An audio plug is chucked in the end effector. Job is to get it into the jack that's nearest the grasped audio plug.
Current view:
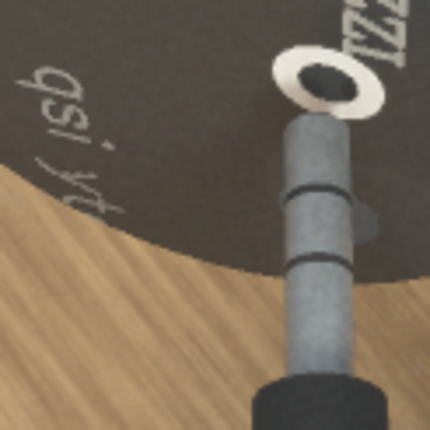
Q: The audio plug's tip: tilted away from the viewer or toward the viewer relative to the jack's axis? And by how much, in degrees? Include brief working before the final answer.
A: If it were straight, the audio plug would be seen about 58° from end-on
It's seen about 55° from end-on
Its back end leans 58 - 55 = 3° toward the viewer, so its tip points away from the viewer
Final answer: away, 3 deg
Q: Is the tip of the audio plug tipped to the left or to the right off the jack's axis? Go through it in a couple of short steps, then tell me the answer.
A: Tip at x=317, y=123
30 mm back along its center line: x=319, y=403
If it were straight, that would be at x=220, y=391
The difference has a component of 97.6 px to the right
At about 11.29 px/mm, that's 97.6 / 11.29 = 8.6 mm
Its back end leans asin(8.6 / 30) = 17° that way, so its tip points to the left
Final answer: left
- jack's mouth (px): x=328, y=83
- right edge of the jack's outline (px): x=358, y=94
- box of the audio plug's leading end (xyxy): [295, 111, 339, 136]
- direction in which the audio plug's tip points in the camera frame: [0.00, -0.77, 0.64]
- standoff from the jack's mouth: 5.4 mm
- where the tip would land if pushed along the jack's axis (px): x=332, y=81
